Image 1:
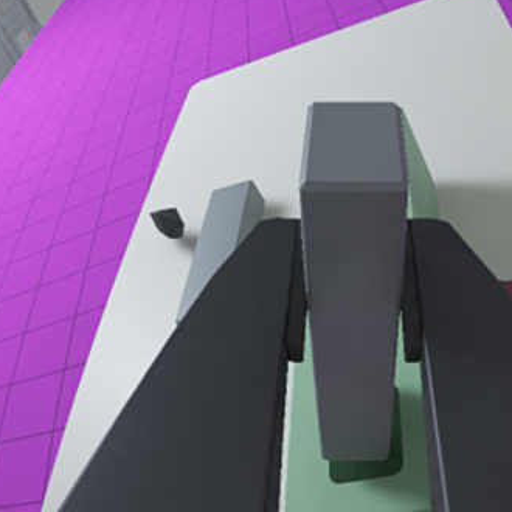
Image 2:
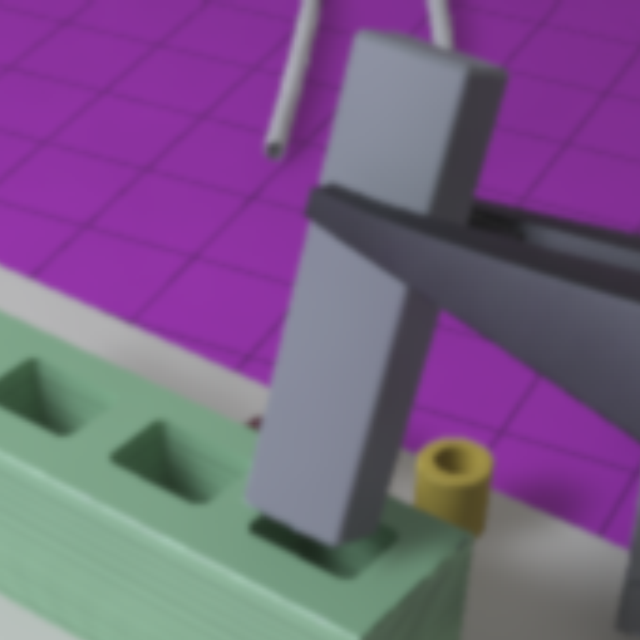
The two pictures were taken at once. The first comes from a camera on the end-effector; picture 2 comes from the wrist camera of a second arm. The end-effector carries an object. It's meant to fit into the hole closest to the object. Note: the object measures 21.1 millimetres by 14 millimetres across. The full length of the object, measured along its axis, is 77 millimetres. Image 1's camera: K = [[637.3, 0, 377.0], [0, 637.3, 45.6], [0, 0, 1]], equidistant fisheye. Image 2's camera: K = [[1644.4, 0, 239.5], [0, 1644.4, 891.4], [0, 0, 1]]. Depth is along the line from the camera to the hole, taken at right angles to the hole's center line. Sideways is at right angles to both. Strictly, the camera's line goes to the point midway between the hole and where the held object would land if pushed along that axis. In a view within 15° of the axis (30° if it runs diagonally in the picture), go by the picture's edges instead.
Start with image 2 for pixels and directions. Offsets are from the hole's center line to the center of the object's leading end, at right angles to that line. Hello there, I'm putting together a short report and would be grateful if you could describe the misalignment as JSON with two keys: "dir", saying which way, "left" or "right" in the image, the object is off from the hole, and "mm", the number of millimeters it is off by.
{"dir": "left", "mm": 2.6}
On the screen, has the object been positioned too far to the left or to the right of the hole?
It has been positioned too far to the left.
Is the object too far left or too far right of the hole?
left
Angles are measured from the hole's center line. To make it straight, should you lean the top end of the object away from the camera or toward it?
toward
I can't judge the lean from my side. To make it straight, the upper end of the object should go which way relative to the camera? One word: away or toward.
toward
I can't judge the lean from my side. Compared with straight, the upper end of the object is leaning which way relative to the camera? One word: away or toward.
away
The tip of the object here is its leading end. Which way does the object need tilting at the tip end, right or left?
Right
